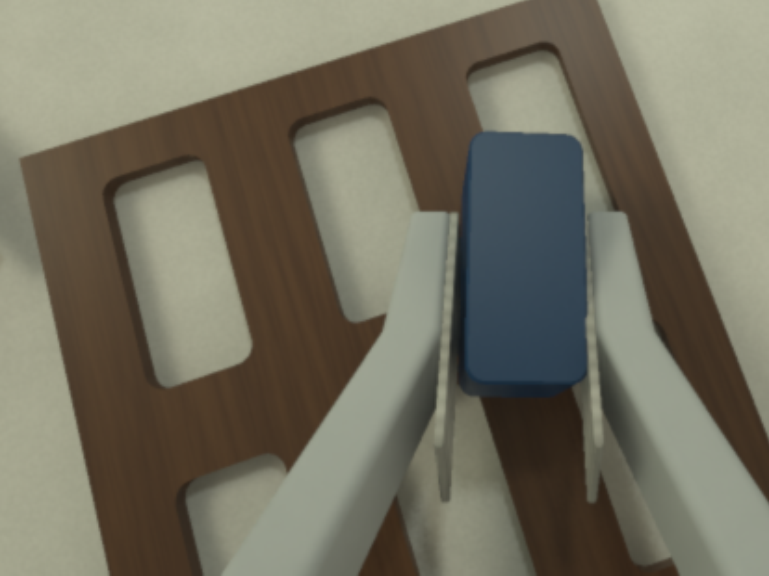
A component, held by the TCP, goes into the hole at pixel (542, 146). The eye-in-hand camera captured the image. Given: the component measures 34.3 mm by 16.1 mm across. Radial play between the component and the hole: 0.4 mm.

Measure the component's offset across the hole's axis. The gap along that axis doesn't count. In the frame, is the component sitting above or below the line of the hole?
Below
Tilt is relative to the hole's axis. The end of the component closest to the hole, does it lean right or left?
It leans left.
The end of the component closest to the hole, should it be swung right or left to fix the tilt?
It should be swung right.
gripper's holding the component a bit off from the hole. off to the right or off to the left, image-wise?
to the left
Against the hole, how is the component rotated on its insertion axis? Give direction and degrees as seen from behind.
Clockwise 19°
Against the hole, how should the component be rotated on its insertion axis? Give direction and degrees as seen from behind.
Anticlockwise 19°
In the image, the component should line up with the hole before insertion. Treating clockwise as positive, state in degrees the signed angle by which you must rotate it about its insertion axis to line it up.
-19°
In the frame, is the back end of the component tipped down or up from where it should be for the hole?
up
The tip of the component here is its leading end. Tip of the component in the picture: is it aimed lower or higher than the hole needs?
lower
